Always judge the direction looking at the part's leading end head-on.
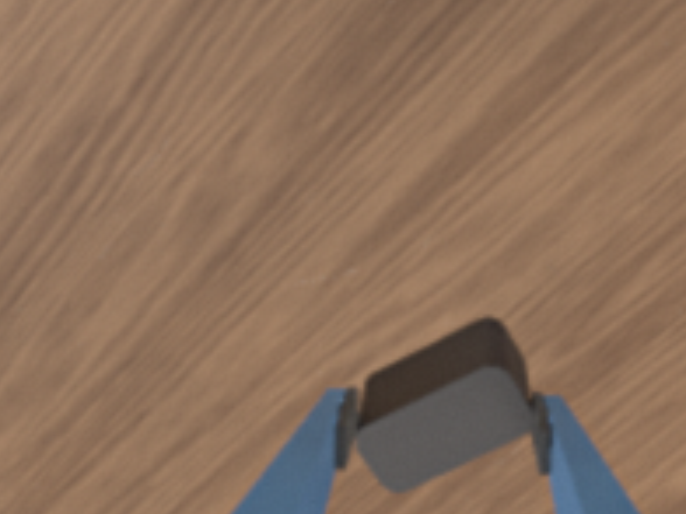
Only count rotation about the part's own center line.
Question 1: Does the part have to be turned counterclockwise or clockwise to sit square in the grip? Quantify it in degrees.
counterclockwise, 31 degrees
